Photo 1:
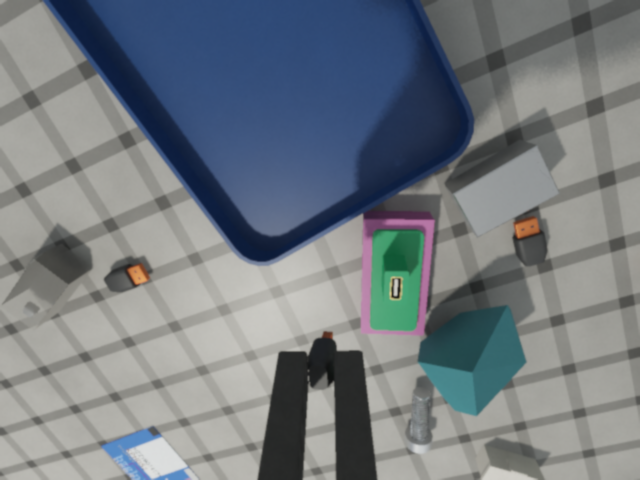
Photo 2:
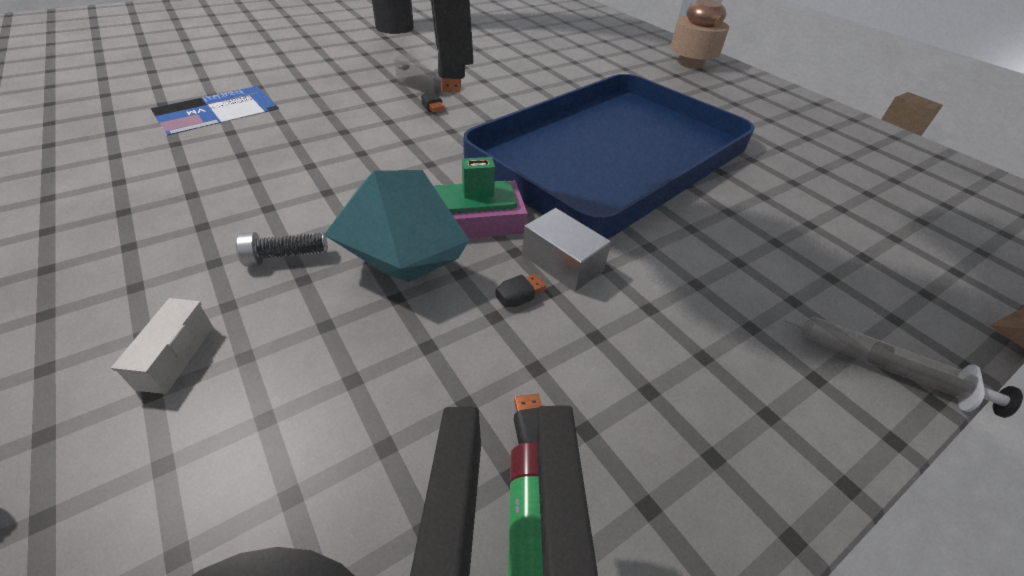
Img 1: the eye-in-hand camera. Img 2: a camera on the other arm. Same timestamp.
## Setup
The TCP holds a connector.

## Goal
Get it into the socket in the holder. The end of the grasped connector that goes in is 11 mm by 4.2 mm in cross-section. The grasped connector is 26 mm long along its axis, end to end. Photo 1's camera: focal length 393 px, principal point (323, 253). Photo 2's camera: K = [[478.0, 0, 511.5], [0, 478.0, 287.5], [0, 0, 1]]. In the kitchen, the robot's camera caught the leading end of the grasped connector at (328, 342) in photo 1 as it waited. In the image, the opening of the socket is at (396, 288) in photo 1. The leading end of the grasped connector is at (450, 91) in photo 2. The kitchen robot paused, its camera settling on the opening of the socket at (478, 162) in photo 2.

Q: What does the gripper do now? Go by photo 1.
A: Tilt the connector's tail end 4 degrees right and 5 degrees farther from the camera, pivoting on its tip. Turn it 3 degrees clockwise, as seen from its tail end. Shift the connector 31.6 mm right and 10.6 mm closer to the camera. Then slide it straight in.
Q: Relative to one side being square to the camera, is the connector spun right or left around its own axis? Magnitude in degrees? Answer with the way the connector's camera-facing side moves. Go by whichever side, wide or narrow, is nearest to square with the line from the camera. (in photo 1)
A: 18 degrees left
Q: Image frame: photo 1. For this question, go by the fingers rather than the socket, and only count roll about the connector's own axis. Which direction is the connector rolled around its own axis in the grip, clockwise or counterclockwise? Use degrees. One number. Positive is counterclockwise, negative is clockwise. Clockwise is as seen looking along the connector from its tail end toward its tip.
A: +2
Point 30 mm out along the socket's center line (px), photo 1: (401, 321)
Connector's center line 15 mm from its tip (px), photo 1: (322, 361)
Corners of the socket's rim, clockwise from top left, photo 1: (391, 277), (401, 277), (400, 298), (390, 298)
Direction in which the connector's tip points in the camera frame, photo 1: [0.17, -0.31, 0.94]
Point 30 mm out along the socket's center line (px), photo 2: (478, 114)
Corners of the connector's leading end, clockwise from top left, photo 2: (441, 89), (459, 90), (460, 92), (442, 92)
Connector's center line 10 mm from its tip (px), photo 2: (451, 73)
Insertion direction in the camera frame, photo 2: [-0.05, 0.71, 0.71]
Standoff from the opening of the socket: 30.1 mm
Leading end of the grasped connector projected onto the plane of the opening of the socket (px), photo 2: (452, 138)
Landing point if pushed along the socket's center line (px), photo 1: (333, 307)
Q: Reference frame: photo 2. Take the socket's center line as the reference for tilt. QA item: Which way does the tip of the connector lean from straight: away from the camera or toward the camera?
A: The tip leans 5° toward the camera.
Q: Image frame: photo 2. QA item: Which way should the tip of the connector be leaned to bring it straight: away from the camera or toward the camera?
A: The tip should be leaned 5° away from the camera.
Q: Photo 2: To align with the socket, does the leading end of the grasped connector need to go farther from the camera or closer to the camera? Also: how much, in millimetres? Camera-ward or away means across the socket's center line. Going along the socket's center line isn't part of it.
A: 29.5 mm closer
